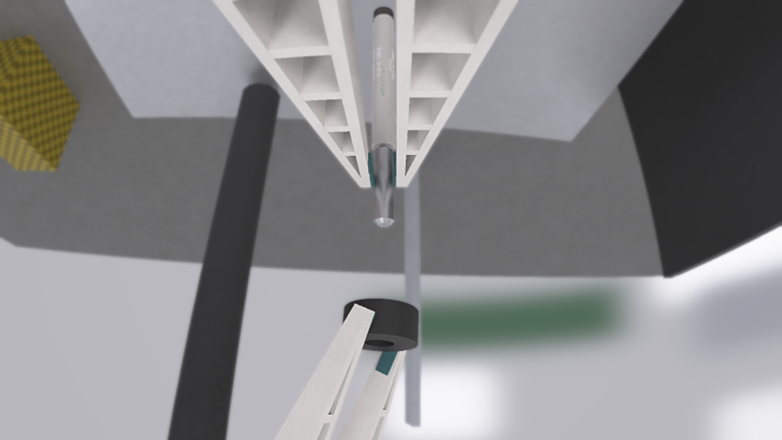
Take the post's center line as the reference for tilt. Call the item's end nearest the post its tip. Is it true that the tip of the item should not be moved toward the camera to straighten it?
No

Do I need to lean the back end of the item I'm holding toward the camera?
No.

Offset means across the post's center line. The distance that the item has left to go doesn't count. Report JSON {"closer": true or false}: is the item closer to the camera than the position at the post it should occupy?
{"closer": true}

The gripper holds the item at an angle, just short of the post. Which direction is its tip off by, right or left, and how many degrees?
Right, 4 degrees

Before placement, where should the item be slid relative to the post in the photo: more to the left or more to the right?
It should be slid more to the right.
